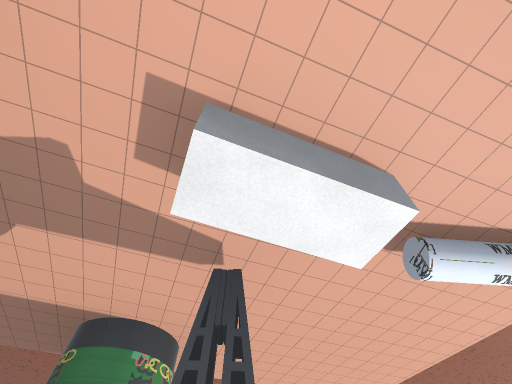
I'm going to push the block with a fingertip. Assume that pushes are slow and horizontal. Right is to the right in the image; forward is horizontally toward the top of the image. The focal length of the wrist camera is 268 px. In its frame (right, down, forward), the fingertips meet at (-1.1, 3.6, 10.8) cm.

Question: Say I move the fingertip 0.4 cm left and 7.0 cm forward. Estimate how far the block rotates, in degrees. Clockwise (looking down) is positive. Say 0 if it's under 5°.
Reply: 44
